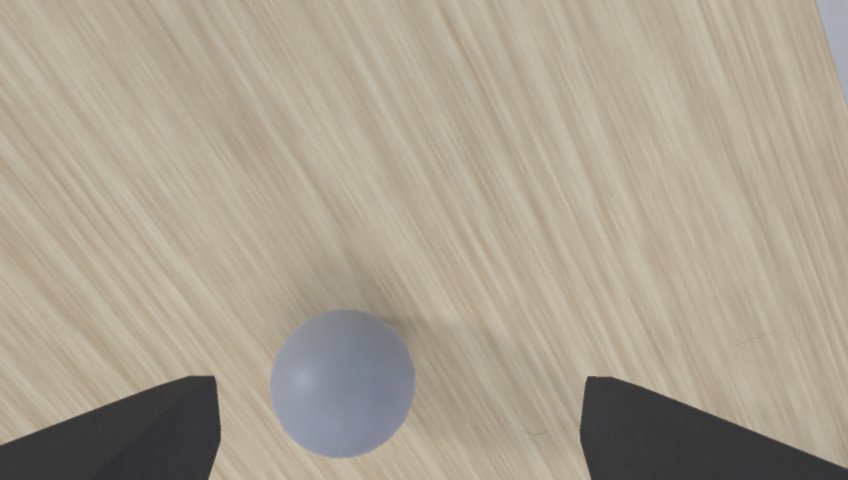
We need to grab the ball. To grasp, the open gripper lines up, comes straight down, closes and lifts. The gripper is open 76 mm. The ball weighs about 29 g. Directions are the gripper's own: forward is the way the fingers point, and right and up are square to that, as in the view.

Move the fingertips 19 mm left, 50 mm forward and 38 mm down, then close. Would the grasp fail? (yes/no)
no

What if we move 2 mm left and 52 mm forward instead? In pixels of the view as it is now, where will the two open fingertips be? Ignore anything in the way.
(269, 306) and (522, 307)

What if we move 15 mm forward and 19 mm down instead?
(246, 436) and (555, 436)

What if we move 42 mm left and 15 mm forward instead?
(53, 370) and (385, 370)

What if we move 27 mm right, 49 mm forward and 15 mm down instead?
(367, 356) and (614, 357)

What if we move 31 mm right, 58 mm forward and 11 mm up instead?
(382, 265) and (628, 267)
